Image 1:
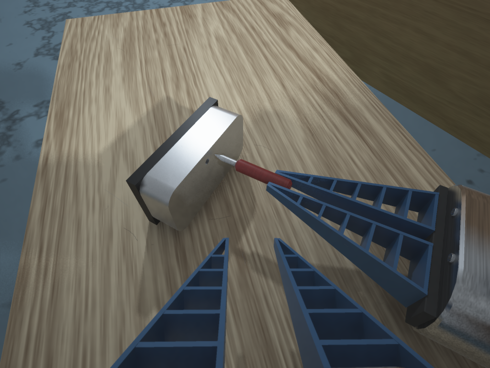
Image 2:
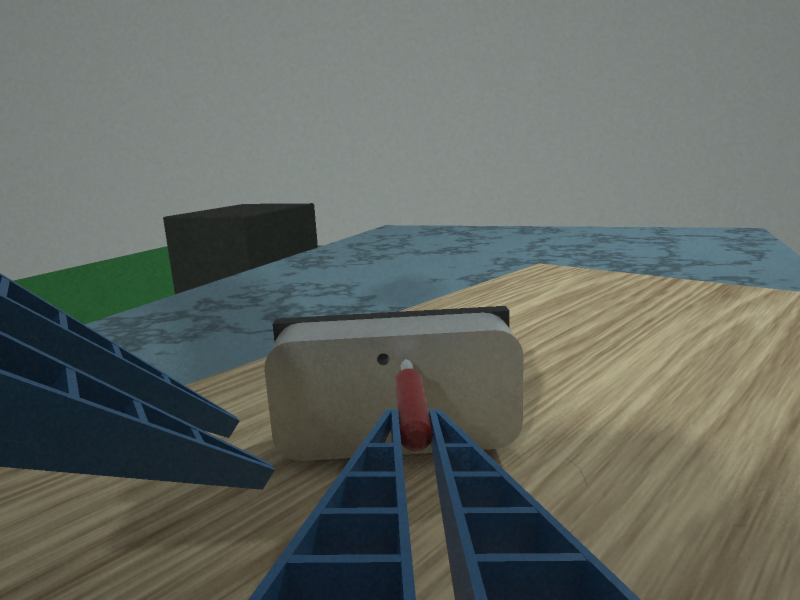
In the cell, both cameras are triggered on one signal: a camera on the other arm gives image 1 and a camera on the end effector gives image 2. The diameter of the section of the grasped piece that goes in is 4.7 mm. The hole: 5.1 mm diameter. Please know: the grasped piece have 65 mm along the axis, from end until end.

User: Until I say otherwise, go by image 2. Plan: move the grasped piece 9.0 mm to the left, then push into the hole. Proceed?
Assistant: Yes. It's already straight, so go ahead.

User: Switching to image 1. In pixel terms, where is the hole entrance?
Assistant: (207,161)

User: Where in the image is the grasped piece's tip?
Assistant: (214,154)

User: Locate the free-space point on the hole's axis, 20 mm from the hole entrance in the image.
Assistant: (229,171)

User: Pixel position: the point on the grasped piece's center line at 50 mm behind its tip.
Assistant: (271,179)

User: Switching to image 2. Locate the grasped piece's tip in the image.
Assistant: (405,359)

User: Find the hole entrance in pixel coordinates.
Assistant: (383,359)

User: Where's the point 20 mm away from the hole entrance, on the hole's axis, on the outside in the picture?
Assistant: (383,378)

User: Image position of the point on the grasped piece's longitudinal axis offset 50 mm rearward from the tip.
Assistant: (413,415)

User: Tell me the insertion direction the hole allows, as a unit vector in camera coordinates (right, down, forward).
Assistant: [-0.04, -0.26, 0.97]

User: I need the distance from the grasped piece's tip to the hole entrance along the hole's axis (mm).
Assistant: 1.1 mm

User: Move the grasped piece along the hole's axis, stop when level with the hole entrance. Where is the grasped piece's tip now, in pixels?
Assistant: (405,358)

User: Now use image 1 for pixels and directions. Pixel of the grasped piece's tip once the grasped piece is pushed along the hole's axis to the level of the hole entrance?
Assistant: (213,154)

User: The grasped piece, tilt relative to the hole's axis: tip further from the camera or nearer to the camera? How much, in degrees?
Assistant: 0 degrees

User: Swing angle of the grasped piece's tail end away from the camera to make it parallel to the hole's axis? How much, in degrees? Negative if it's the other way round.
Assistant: 0
